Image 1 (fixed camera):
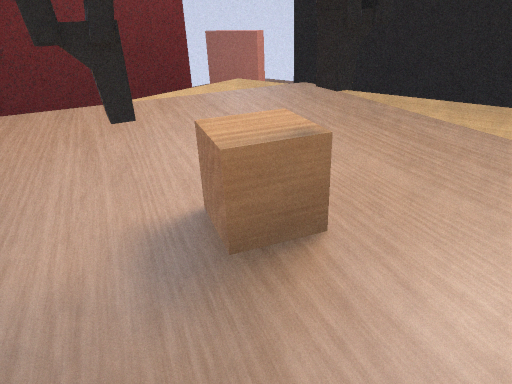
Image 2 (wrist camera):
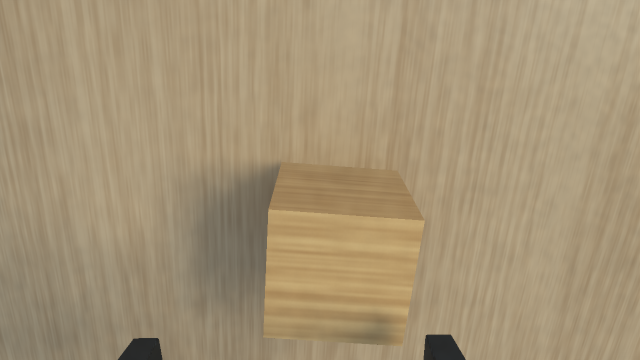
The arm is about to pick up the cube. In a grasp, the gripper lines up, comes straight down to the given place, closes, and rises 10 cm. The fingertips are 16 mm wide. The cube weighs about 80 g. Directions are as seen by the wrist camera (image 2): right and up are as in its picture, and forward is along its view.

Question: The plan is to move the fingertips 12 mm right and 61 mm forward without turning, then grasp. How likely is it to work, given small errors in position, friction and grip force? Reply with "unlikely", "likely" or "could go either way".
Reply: unlikely
